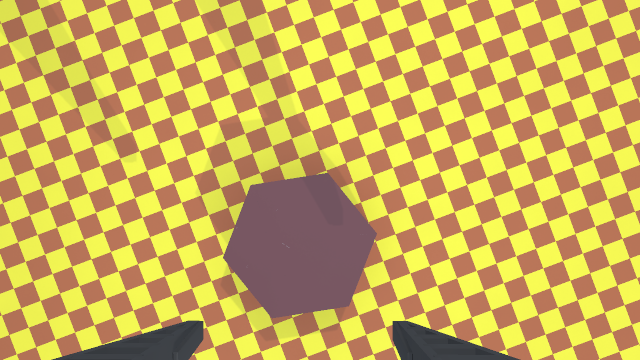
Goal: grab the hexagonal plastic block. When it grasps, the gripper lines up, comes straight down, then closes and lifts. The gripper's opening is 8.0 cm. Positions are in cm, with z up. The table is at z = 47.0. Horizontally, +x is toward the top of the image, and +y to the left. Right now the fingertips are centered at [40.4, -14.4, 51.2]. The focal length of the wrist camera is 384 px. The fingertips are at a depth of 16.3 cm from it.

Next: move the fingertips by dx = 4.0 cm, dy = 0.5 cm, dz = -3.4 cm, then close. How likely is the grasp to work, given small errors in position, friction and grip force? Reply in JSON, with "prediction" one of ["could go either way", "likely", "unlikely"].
{"prediction": "could go either way"}
